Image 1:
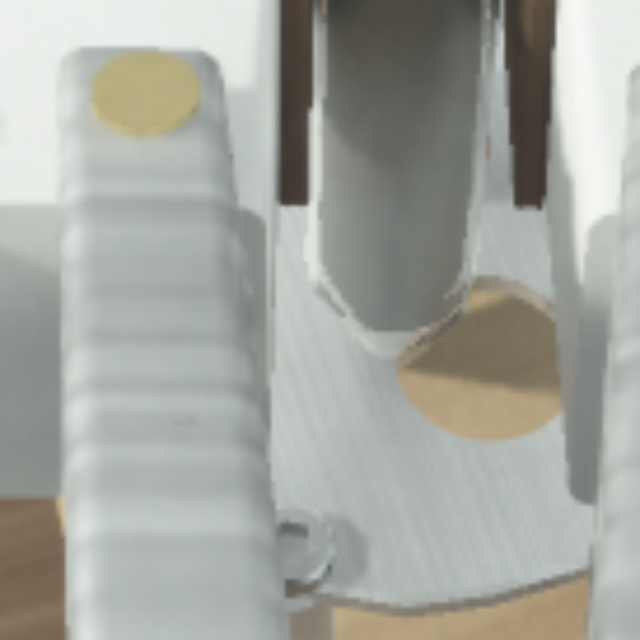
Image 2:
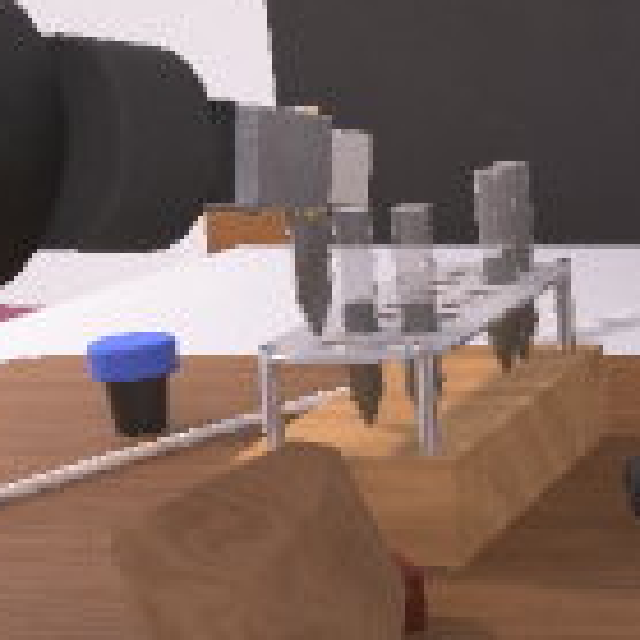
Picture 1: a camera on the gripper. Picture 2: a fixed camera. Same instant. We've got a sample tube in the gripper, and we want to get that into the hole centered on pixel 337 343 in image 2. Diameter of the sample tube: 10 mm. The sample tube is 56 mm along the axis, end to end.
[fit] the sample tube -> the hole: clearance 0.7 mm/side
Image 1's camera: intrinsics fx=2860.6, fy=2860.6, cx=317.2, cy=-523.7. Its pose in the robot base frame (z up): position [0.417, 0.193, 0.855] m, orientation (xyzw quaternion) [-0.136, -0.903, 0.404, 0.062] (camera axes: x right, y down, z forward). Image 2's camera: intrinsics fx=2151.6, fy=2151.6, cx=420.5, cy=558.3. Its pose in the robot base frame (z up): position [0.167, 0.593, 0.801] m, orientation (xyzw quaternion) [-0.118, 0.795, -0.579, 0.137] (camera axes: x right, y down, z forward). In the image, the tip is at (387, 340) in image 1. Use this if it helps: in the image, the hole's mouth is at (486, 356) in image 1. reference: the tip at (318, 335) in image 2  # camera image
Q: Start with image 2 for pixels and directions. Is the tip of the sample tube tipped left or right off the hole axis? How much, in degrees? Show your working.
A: Tip at (318, 335)
50 mm back along its center line: (300, 135)
If it were straight, that would be at (298, 135)
The difference has a component of 1.8 px right
At about 4.09 px/mm, that's 1.8 / 4.09 = 0.4 mm
Its rear end leans asin(0.4 / 50) = 0° that way
Answer: 0°

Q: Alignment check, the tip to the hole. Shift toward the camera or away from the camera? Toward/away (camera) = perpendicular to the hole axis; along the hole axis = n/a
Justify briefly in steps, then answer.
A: Image 2: tip at (318, 335), hole at (337, 343)
Image 1: tip at (387, 340), hole at (486, 356)
Let g be the gap along the axis, d the offset away from image 2's camera, and s the offset to the right in image 2
s ≈ -4.6 mm
In image 2 it looks 2.4 mm out along the axis: 0.98 g + 0.19 d = 2.4
In image 1 it looks -6.1 mm across the axis (right is positive): -0.73 d + 0.68 s = -6.1
Solving: g = 1.7 mm, d = 4.1 mm
Answer: toward

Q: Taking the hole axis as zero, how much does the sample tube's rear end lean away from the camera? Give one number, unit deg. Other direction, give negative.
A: 0

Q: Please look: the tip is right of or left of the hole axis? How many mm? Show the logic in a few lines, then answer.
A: Tip at (318, 335), hole at (337, 343)
Gap along the axis ≈ 1.6 mm
Pushed straight in, it lands at (318, 342)
Its miss has a component of 18.2 px left
Scale that way ≈ 3.98 px/mm
Offset = 18.2 / 3.98 = 4.6 mm
Answer: left, 4.6 mm
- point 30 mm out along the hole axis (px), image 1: (509, 58)
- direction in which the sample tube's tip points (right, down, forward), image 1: [-0.01, 0.75, 0.67]
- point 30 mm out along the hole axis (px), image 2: (325, 223)
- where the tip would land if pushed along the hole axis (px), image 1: (386, 354)
